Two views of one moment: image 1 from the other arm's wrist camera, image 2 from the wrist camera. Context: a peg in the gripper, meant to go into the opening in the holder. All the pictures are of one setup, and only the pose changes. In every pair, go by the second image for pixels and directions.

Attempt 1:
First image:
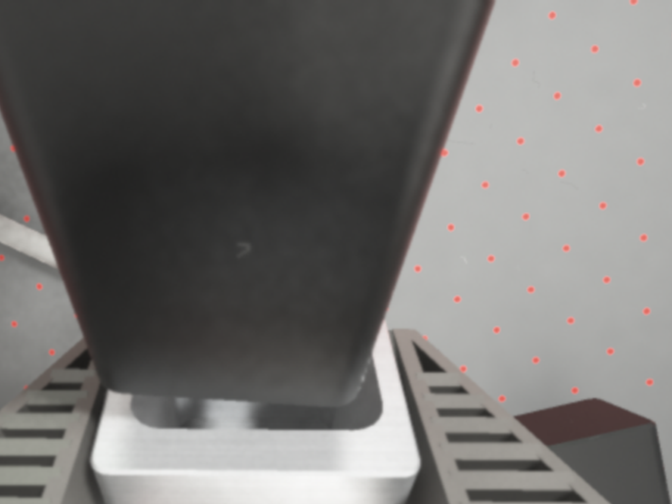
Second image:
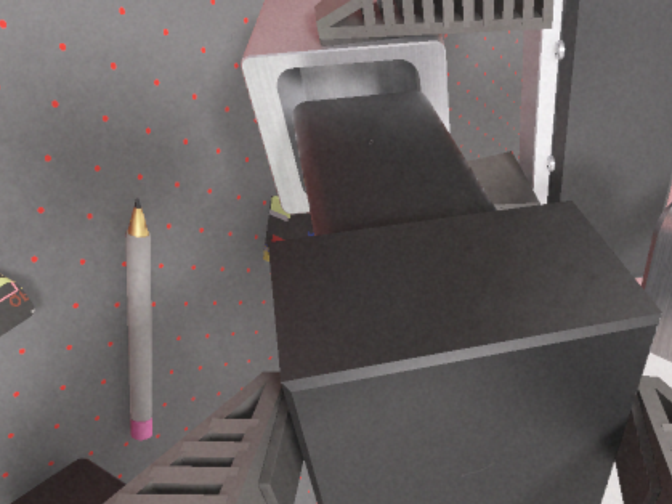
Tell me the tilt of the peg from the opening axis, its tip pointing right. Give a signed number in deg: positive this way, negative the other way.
-9
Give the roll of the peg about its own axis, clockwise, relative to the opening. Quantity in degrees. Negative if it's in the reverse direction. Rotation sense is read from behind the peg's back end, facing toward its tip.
3
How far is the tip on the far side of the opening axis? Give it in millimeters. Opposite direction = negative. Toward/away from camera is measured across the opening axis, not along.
3.0
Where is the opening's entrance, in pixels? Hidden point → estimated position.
(357, 135)

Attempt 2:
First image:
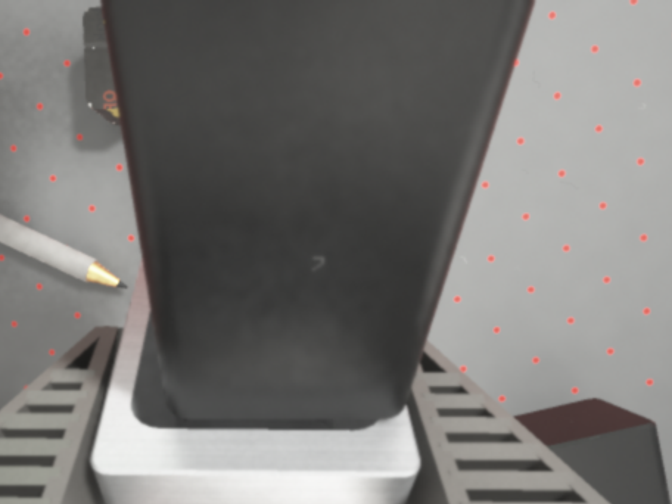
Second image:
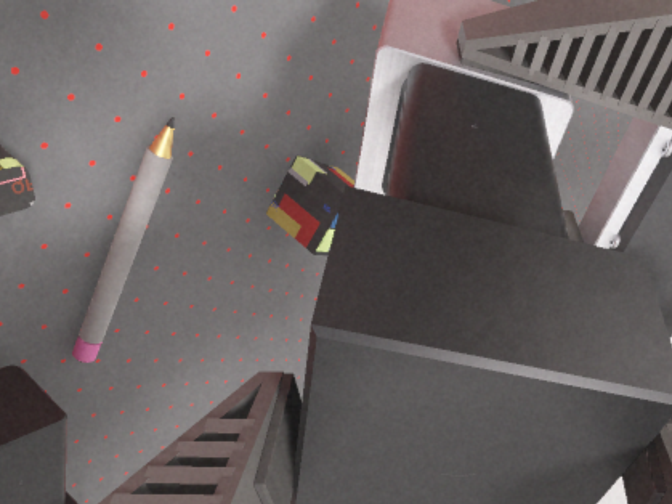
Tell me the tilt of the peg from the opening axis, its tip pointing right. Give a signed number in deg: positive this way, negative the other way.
0
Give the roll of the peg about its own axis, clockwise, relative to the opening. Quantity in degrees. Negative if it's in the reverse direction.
-1
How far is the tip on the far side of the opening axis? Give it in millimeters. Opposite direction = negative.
-4.1
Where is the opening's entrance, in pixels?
(457, 156)
